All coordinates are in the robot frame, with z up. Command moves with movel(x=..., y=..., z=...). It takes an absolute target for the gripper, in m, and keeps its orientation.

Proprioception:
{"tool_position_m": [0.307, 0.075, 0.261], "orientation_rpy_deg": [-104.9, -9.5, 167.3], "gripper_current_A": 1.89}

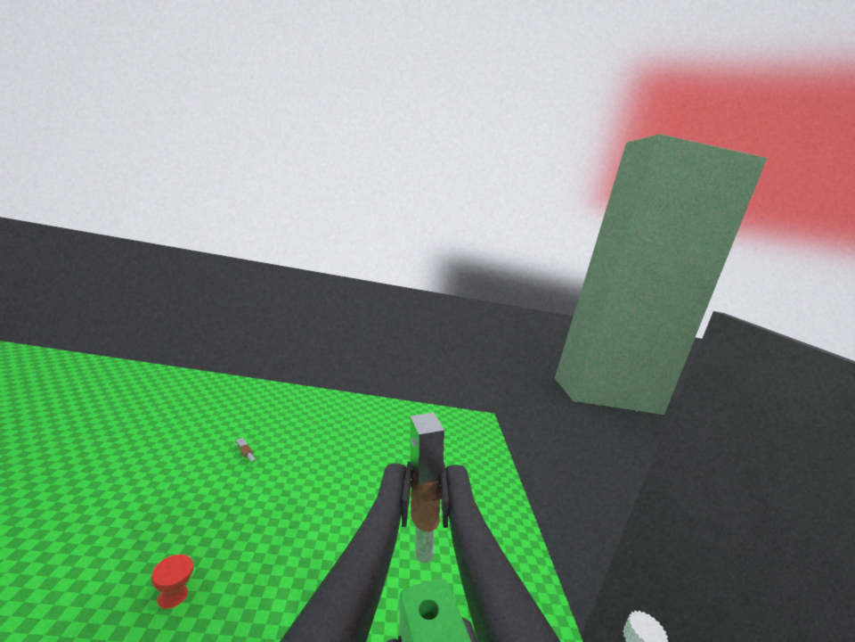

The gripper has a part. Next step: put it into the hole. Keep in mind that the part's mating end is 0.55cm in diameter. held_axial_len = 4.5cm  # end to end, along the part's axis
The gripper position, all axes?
[0.307, 0.075, 0.261]
